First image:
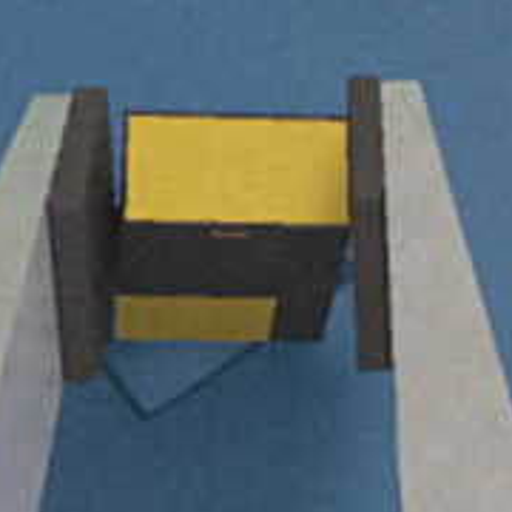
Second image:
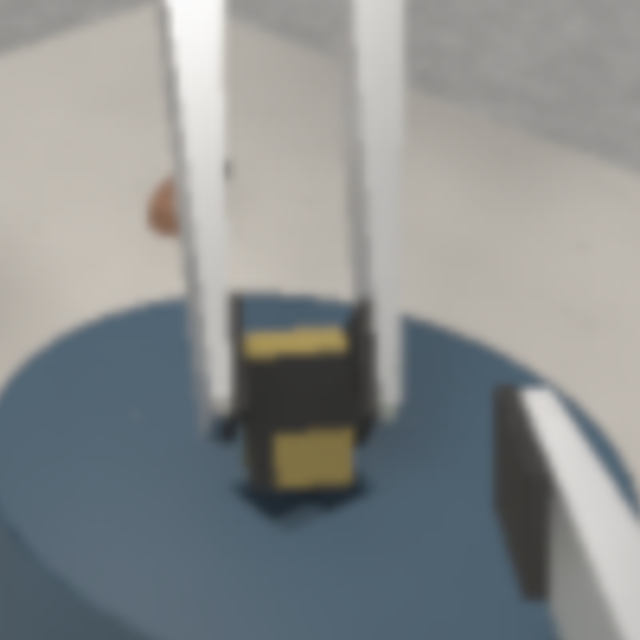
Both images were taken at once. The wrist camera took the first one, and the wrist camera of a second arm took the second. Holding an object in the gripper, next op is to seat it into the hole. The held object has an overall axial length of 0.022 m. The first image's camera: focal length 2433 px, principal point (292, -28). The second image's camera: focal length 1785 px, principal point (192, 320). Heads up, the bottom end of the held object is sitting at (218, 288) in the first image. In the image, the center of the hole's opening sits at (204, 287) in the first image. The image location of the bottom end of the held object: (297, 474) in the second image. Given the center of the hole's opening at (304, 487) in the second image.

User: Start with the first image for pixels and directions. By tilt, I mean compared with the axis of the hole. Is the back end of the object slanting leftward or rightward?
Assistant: It slants rightward.

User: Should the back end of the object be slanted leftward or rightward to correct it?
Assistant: It should be slanted leftward.

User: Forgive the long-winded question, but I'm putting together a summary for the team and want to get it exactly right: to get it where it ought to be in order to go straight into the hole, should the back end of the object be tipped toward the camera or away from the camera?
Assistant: Away

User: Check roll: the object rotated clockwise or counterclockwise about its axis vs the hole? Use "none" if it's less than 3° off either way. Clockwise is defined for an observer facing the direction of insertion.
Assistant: clockwise

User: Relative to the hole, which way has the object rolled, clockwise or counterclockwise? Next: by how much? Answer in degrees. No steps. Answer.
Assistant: clockwise, 35.4°

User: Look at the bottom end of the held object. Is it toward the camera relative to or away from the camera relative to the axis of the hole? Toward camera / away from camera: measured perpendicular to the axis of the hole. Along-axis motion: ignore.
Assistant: toward
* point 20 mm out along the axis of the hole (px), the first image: (180, 145)
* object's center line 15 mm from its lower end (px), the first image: (231, 210)
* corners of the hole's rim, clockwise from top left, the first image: (63, 300), (258, 174), (345, 274), (147, 407)
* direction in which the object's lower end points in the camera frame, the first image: [-0.09, 0.48, 0.87]
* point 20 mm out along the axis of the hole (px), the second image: (322, 378)
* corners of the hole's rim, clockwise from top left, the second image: (235, 488), (322, 451), (373, 487), (286, 527)
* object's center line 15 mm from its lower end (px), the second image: (294, 385)
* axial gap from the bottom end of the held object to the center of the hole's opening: 2 mm
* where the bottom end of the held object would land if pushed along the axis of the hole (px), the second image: (296, 483)
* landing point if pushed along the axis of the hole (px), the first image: (220, 299)

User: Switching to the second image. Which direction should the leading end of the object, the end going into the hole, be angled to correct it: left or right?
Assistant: left

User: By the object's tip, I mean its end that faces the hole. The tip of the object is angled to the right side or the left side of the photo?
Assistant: It is angled to the right side.
